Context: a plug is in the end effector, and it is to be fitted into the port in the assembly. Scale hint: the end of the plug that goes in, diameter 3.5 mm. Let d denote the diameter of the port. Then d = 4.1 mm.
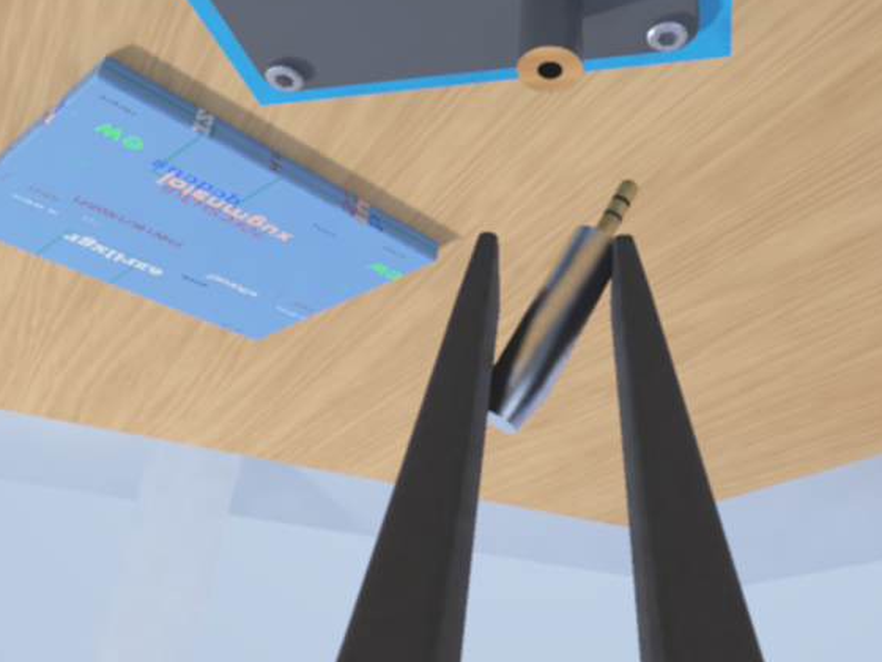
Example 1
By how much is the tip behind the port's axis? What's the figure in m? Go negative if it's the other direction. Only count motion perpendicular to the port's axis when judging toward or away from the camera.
0.0295
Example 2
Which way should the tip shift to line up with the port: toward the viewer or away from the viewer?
Toward
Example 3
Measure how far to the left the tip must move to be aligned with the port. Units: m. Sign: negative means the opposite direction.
0.0129
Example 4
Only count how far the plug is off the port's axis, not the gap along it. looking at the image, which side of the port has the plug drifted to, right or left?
right
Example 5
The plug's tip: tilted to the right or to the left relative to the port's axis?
Right
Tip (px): (631, 183)
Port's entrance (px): (550, 70)
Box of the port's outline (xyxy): [536, 60, 563, 79]
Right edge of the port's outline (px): (563, 69)
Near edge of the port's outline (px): (549, 60)
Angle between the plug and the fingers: 37.0°
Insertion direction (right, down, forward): [0.02, -0.80, 0.61]
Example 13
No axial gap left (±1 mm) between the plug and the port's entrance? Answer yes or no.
Yes
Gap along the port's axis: 0.0007 m
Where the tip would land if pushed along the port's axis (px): (630, 180)
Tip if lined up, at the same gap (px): (549, 73)
